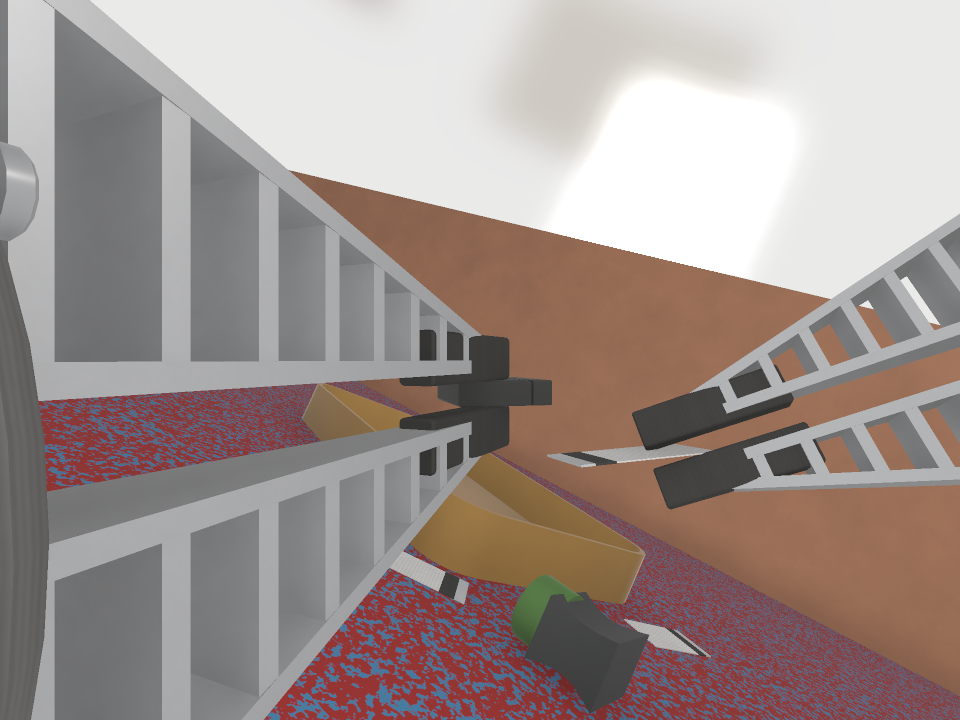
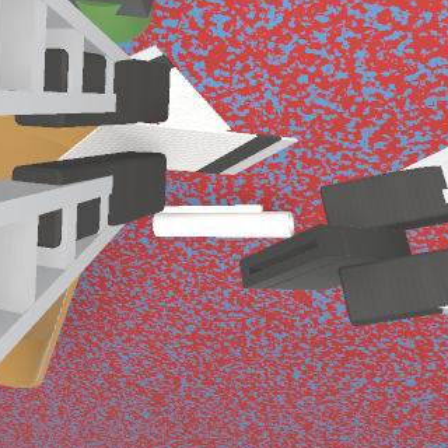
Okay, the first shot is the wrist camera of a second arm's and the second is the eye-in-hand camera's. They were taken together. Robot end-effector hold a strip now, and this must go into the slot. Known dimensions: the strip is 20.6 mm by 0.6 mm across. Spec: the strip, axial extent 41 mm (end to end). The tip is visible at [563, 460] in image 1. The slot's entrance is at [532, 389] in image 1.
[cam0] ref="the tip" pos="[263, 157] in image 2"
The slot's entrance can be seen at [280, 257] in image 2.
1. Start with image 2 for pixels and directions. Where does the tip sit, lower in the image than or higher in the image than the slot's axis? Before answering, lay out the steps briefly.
Tip at [263, 157], slot at [280, 257]
Gap along the axis ≈ 5.8 mm
Pushed straight in, it lands at [285, 160]
Its miss has a component of 97.5 px up in the image
Scale that way ≈ 4.92 px/mm
Offset = 97.5 / 4.92 = 19.8 mm
Answer: higher
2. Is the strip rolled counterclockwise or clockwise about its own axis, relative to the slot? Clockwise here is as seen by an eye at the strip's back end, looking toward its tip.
clockwise
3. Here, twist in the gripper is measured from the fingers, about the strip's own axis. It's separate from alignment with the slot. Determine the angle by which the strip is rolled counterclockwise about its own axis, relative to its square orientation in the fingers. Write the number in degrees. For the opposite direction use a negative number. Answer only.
25
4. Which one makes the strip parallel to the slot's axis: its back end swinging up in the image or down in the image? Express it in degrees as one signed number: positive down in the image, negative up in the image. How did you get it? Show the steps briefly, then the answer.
Tip at [263, 157]
30 mm back along its center line: [136, 146]
If it were straight, that would be at [136, 140]
The difference has a component of 6.0 px down in the image
At about 5.44 px/mm, that's 6.0 / 5.44 = 1.1 mm
Its back end leans asin(1.1 / 30) = 2° that way, so its tip points up in the image
Answer: -2
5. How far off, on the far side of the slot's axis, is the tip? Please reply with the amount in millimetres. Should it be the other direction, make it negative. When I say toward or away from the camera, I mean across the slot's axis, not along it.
0.2
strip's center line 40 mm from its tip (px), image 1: [689, 448]
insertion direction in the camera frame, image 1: [-0.96, 0.00, -0.28]
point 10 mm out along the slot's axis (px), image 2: [241, 255]
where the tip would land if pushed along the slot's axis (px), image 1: [542, 461]
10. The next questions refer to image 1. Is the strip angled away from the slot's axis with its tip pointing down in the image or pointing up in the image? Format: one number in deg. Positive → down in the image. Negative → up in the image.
2
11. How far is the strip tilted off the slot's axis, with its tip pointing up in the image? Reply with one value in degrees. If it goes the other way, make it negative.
-2
